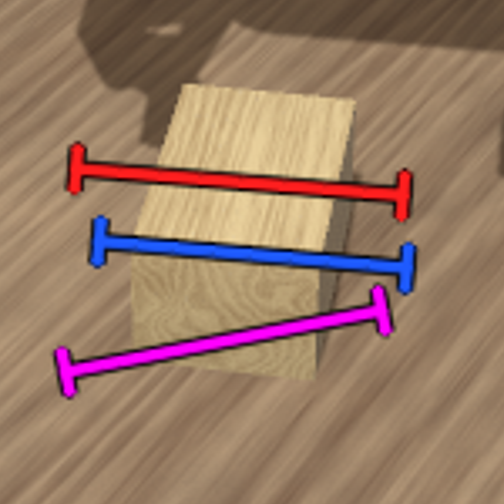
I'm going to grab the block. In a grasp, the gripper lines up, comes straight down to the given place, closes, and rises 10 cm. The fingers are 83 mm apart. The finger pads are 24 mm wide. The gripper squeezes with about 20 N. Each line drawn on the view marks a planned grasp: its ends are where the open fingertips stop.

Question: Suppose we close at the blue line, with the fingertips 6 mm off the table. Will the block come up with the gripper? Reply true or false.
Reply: true
